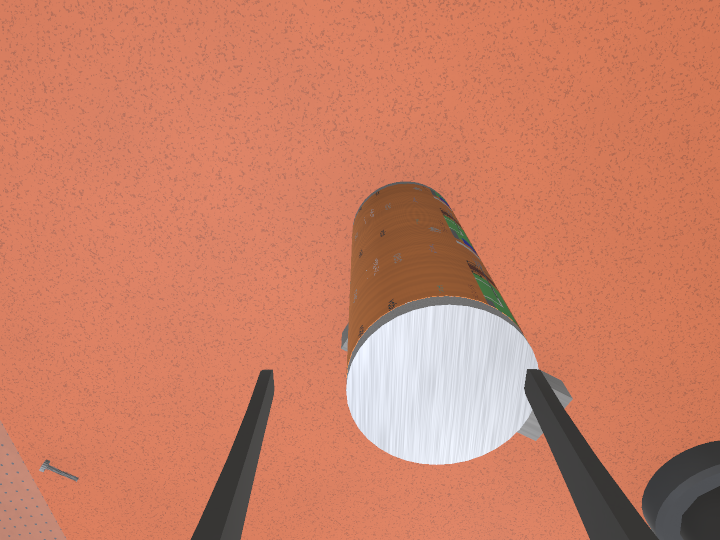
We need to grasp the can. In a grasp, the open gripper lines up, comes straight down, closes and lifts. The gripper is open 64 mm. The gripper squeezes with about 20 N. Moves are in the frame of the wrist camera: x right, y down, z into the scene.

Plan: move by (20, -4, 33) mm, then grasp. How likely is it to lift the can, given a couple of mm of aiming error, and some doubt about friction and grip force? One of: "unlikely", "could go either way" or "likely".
could go either way
